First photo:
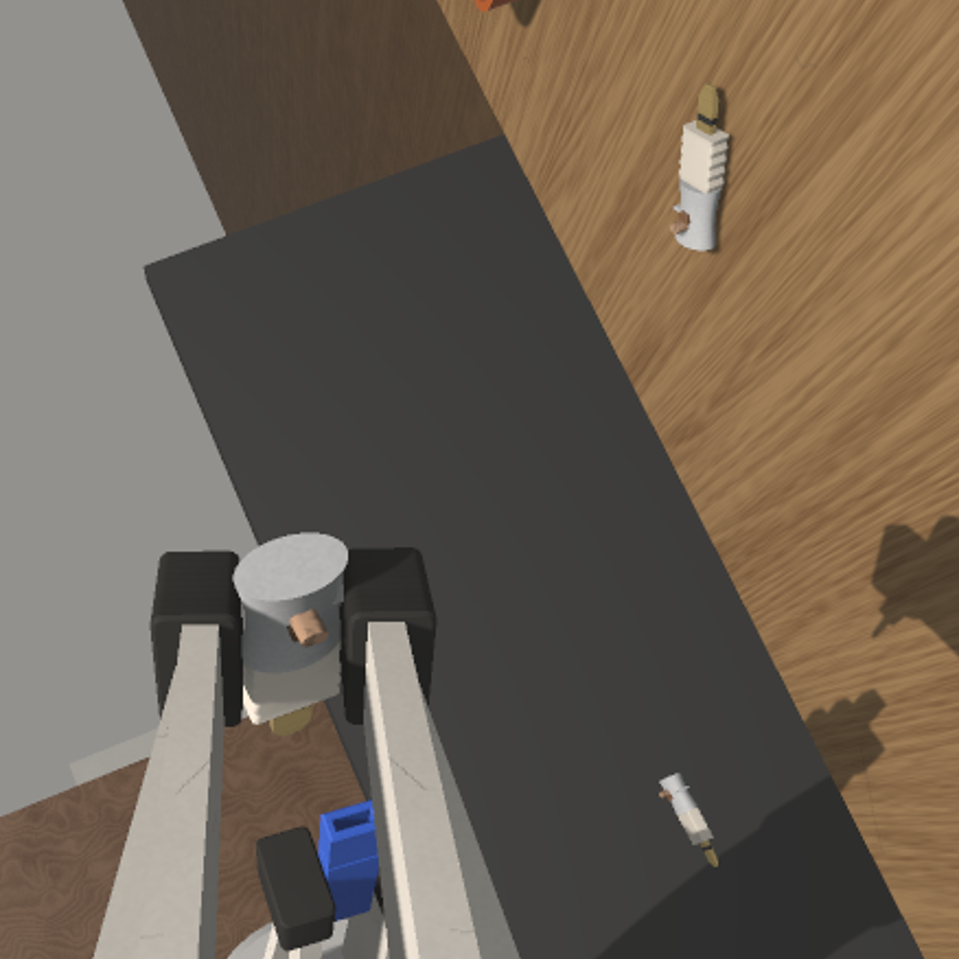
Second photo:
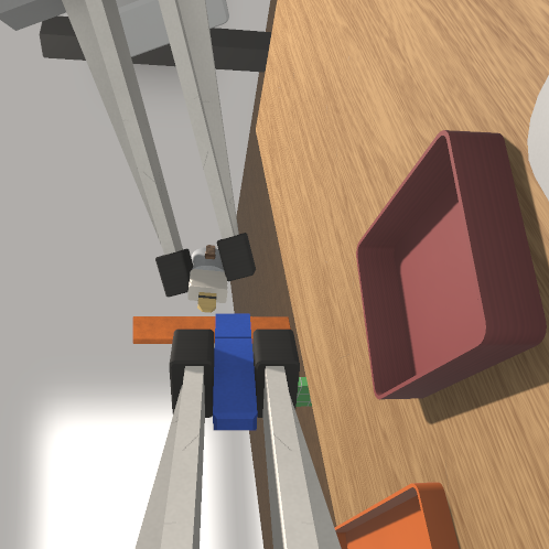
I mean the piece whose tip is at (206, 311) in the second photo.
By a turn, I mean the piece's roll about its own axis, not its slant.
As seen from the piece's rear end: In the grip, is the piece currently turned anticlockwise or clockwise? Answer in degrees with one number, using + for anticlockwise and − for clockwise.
22
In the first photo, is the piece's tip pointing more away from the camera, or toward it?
away
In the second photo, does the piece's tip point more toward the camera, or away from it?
toward
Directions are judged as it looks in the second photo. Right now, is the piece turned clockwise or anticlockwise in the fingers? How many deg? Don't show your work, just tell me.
clockwise, 22 degrees
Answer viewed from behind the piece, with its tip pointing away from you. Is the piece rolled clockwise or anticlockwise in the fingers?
anticlockwise
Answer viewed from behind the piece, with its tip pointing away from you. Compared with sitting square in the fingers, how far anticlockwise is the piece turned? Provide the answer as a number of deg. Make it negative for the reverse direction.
22
